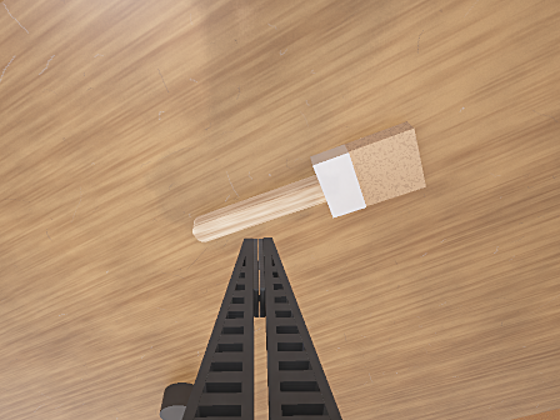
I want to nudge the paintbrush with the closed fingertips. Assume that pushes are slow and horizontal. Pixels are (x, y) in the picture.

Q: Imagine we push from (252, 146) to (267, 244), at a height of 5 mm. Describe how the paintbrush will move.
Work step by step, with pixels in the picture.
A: In the picture, it goes mostly down.
The center of mass is at (323, 187).
The push's line passes left of the center of mass.
Pushing down, left of the center of mass, turns it counterclockwise.
Answer: It slides, and turns counterclockwise by about 30° (seen from above).
